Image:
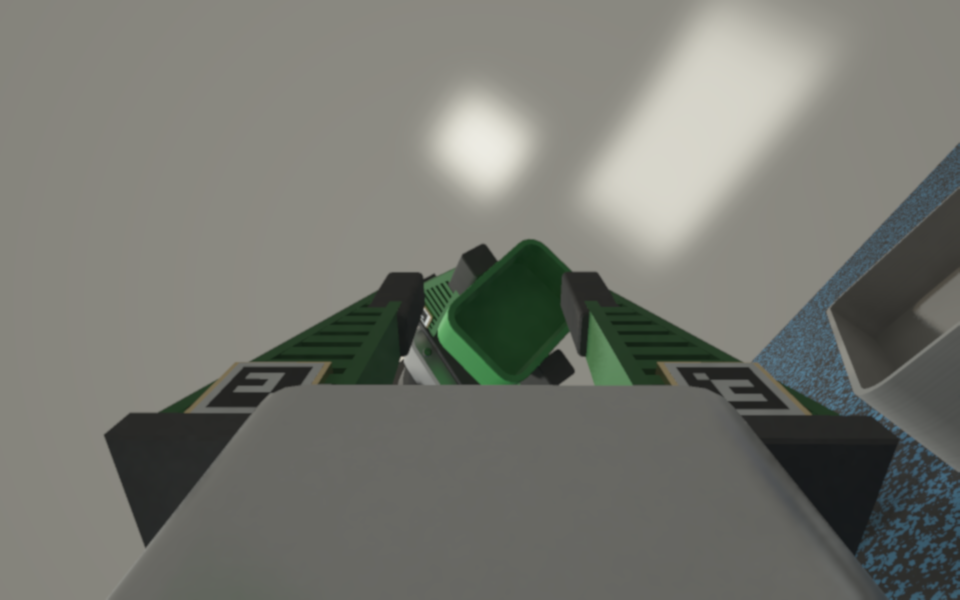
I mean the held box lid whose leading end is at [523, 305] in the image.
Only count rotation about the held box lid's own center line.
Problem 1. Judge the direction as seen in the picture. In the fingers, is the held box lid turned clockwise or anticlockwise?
Anticlockwise
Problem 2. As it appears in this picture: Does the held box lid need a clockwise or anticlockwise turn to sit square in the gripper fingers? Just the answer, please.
Clockwise
